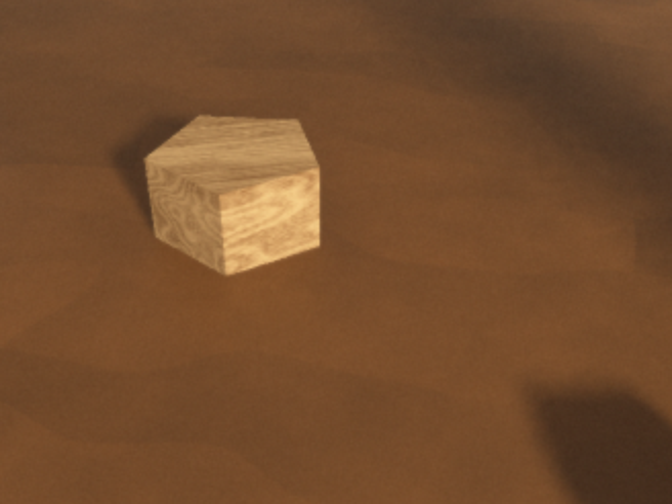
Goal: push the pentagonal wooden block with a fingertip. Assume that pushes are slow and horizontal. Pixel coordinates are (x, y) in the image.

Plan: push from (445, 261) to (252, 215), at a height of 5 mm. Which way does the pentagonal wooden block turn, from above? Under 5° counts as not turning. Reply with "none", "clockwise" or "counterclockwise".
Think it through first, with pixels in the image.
In the image, it goes mostly left.
The center of mass is at (239, 189). Projected to the push's height, it's at (240, 213).
The push's line passes through the center of mass.
Pushing left, through the center of mass, slides it with almost no turn.
Answer: none
